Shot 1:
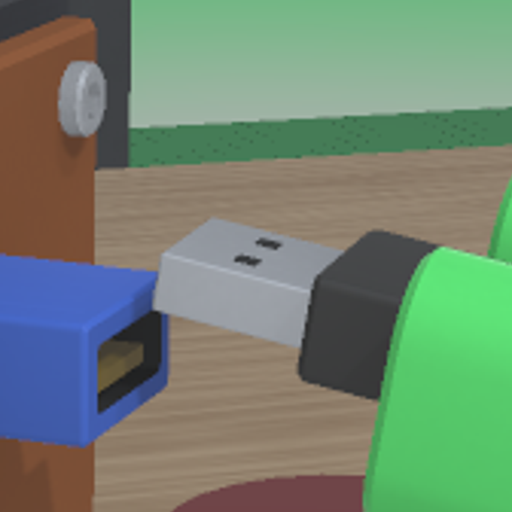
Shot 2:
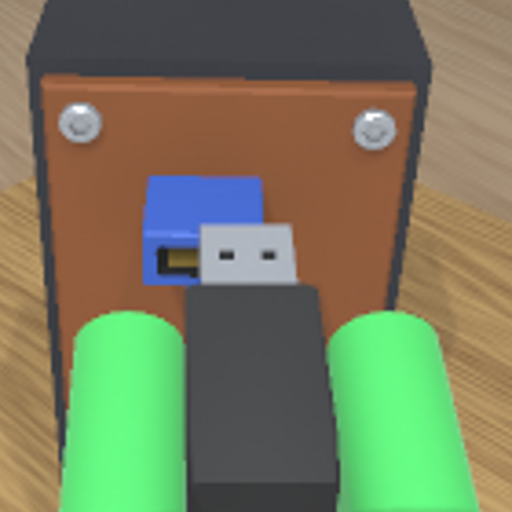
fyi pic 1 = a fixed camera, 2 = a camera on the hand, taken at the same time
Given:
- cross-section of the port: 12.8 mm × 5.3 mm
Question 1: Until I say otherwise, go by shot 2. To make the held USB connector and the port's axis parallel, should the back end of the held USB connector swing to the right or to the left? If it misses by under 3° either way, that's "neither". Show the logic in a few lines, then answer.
Leading end at (244, 235)
30 mm back along its center line: (258, 429)
If it were straight, that would be at (249, 401)
The difference has a component of 9.9 px to the right
At about 9.15 px/mm, that's 9.9 / 9.15 = 1.1 mm
Its back end leans asin(1.1 / 30) = 2° that way, so its leading end points to the left
Answer: neither
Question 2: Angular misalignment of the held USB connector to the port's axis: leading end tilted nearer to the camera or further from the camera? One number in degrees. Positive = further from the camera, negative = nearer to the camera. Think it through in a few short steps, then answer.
If it were straight, the held USB connector would be seen about 37° from end-on
It's seen about 46° from end-on
Its back end leans 46 - 37 = 9° further from the camera, so its leading end points nearer to the camera
Answer: -9
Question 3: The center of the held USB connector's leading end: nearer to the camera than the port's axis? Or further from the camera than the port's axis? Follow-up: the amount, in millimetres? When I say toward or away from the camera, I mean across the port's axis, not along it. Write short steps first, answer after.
Shot 2: leading end at (244, 235), port at (202, 262)
Shot 1: leading end at (181, 262), port at (129, 358)
Let g be the gap along the axis, d the offset away from shot 2's camera, and s the offset to the right in shot 2
s ≈ 5.7 mm
In shot 2 it looks -3.8 mm out along the axis: 0.62 g + 0.79 d - 0.03 s = -3.8
In shot 1 it looks 2.9 mm out along the axis: 0.94 g + 0.11 d + 0.33 s = 2.9
Solving: g = 1.8 mm, d = -6.0 mm
Answer: Nearer, 6.0 mm
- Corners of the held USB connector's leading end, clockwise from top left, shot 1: (159, 252), (210, 215), (201, 271), (150, 310)
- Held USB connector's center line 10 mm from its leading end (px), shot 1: (307, 295)
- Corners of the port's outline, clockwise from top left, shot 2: (156, 245), (249, 248), (248, 278), (156, 276)
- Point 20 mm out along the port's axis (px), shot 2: (199, 364)
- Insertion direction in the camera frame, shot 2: [0.04, -0.53, 0.85]
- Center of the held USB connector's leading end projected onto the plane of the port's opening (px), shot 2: (244, 226)
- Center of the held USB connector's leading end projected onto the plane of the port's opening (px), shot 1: (157, 259)
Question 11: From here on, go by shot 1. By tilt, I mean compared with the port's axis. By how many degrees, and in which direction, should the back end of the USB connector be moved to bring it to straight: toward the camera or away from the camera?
5°, toward the camera
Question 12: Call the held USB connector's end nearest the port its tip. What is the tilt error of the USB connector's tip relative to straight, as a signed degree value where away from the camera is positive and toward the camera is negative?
-5°
